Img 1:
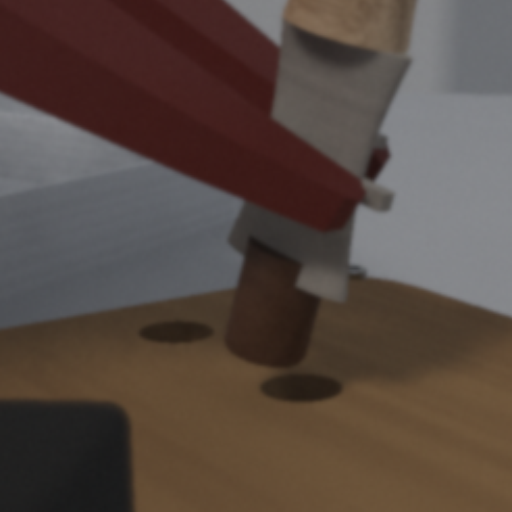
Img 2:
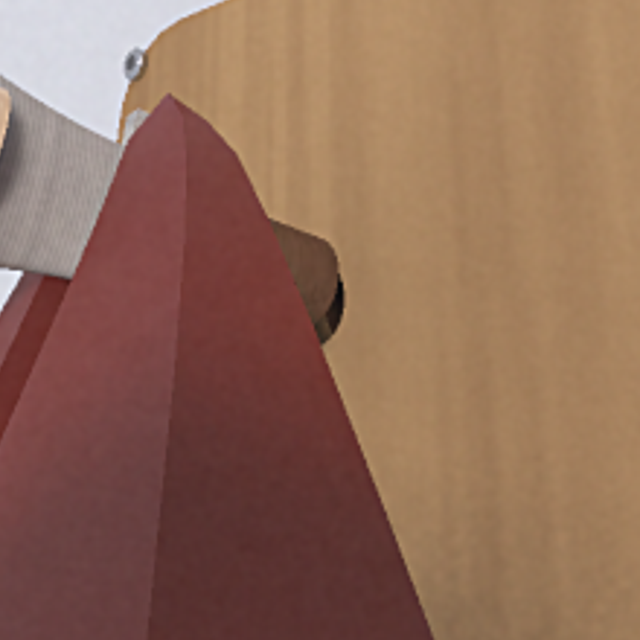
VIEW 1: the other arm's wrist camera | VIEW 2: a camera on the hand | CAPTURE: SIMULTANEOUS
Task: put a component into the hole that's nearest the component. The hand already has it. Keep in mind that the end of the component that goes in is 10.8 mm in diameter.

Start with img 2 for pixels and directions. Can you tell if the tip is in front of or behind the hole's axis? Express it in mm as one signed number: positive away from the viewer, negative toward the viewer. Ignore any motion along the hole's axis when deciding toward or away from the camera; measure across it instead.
-7
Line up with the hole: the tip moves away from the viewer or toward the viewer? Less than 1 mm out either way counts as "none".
Away
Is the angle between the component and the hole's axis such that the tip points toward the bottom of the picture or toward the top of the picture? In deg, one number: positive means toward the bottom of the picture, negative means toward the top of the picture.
11
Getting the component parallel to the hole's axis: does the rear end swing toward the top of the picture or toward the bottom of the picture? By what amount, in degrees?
Down, 11°
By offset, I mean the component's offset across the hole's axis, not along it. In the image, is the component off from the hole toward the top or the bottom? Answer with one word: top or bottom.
top
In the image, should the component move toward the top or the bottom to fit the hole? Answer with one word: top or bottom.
bottom
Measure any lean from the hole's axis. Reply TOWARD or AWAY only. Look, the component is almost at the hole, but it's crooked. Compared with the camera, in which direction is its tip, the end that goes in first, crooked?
TOWARD
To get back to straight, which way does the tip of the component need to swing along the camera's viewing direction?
Away from the camera
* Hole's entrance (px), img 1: [301, 387]
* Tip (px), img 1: [264, 349]
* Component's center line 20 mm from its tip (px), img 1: [301, 207]
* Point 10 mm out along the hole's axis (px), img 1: [303, 317]
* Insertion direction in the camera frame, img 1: [-0.07, 0.98, 0.20]
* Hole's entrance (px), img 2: [313, 300]
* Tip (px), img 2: [310, 284]
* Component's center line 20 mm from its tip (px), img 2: [167, 233]
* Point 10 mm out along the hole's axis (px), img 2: [253, 295]
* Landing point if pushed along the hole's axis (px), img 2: [353, 288]
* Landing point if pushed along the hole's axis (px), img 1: [263, 401]
